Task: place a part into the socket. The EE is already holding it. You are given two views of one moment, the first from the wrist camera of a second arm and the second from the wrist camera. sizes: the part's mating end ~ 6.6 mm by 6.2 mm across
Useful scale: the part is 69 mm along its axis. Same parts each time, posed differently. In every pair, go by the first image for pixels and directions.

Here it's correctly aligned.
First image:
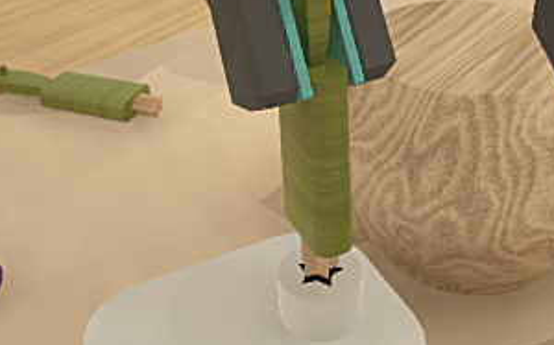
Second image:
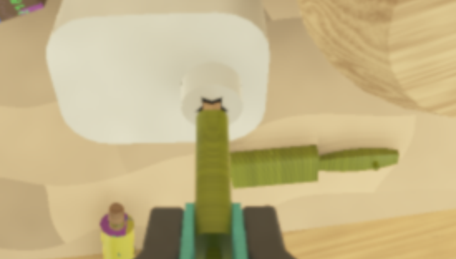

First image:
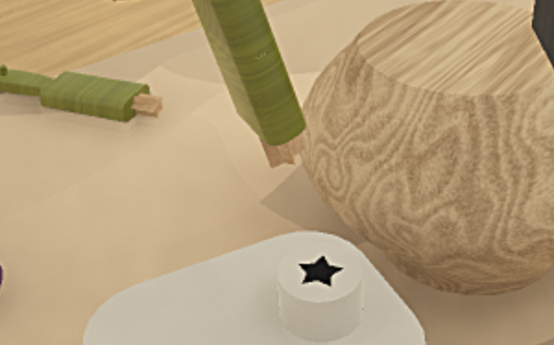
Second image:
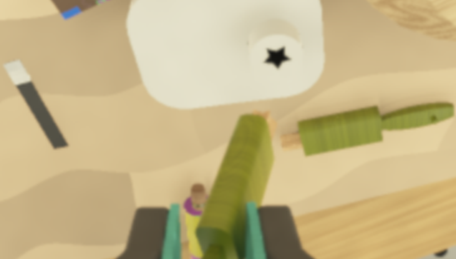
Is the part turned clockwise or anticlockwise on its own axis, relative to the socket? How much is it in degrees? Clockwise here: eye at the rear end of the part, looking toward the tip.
2° anticlockwise
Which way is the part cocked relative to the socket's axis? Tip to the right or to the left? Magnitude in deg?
15° right
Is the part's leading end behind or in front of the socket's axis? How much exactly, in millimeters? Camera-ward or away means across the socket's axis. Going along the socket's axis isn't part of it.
2.0 mm in front
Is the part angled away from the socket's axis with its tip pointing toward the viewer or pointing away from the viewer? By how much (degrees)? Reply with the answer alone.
5° away
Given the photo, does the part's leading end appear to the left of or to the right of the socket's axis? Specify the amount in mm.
4.8 mm left
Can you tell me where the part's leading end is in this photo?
(285, 155)
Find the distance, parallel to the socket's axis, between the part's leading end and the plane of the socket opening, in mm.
24.2 mm

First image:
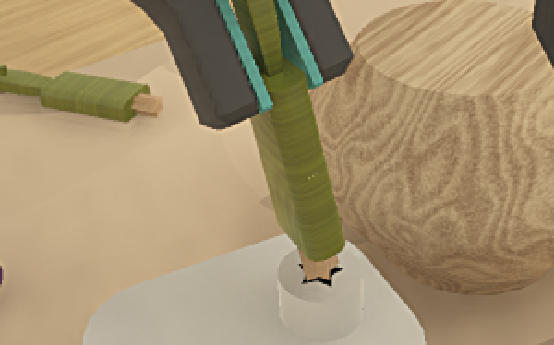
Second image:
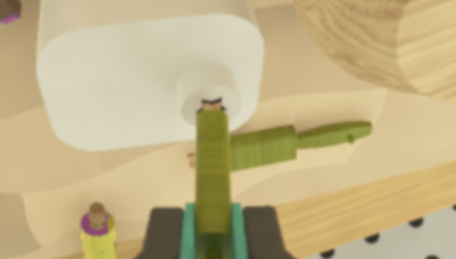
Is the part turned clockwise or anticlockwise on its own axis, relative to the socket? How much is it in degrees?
2° anticlockwise
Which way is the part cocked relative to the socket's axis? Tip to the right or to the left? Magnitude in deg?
10° right
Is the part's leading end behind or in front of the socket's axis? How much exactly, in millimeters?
0.2 mm in front
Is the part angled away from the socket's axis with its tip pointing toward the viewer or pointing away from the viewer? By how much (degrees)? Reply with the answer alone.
1° away
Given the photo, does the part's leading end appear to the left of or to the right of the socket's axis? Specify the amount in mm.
0.1 mm right
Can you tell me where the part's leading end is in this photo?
(320, 269)
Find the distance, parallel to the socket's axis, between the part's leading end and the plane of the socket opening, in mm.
0.6 mm

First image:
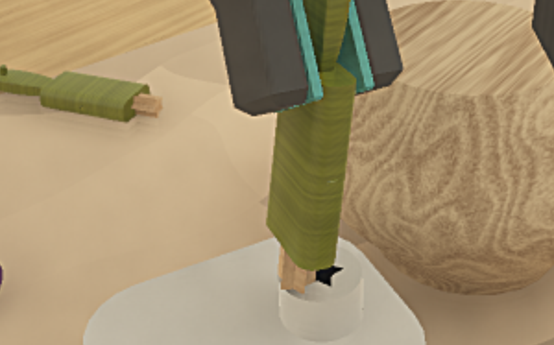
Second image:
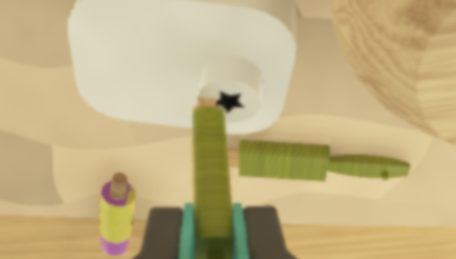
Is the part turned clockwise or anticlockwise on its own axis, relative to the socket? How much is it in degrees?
1° anticlockwise
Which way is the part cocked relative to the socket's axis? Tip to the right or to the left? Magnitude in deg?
8° left
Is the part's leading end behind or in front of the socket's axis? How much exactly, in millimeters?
3.2 mm in front
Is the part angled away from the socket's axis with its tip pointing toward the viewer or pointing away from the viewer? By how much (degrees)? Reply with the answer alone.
4° toward
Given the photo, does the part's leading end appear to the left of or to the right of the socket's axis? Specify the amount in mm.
4.3 mm left
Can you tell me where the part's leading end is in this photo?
(294, 282)
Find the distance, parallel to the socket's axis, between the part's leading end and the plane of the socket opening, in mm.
0.6 mm

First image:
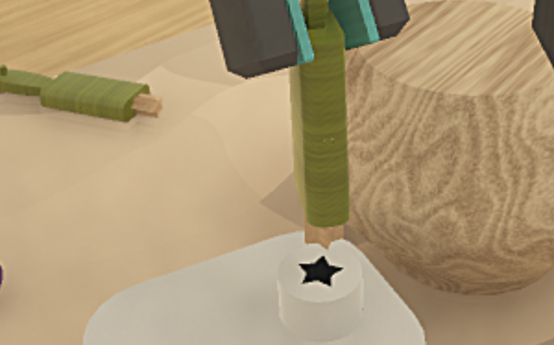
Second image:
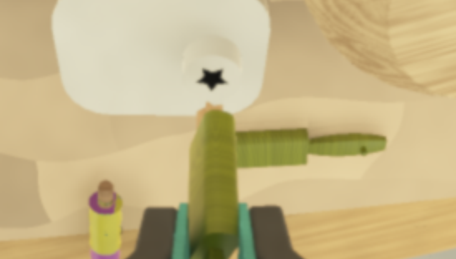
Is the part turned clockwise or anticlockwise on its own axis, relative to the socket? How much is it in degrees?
15° clockwise
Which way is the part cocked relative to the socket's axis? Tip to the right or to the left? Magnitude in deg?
0°
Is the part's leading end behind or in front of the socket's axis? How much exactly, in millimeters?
2.3 mm in front
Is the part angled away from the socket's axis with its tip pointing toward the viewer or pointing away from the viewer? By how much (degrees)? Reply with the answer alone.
0°
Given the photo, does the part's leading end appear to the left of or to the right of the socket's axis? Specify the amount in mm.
0.9 mm right
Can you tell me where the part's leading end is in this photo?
(323, 237)
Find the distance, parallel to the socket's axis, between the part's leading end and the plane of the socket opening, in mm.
8.5 mm
